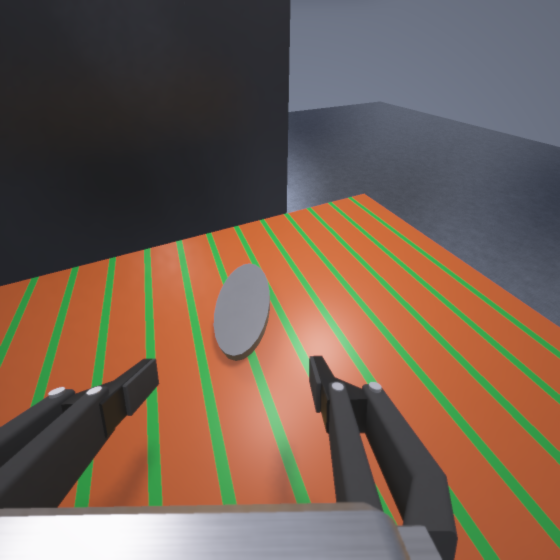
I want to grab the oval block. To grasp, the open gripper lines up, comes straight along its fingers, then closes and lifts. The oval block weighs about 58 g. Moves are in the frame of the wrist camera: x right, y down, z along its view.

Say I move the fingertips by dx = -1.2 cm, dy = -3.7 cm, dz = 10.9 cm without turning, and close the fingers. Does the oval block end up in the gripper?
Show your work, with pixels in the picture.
Open fingertips: [207, 292] and [284, 291]
Their height above the table: 1.3 cm
Way in: clear.
The fingers overlap it by 0.9 cm from their tips.
Width at the pads: 5.4 cm
Once gripped, the pads press on it about 5° from head-on.
Weight: about 58 g
Center of mass: [243, 305]
The pads can hold that.
Answer: Yes
